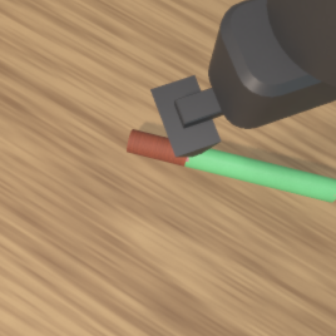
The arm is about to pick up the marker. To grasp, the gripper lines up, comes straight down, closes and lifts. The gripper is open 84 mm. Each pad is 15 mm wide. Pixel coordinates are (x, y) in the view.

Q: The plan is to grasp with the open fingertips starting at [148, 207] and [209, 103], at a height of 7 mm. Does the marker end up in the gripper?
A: Yes
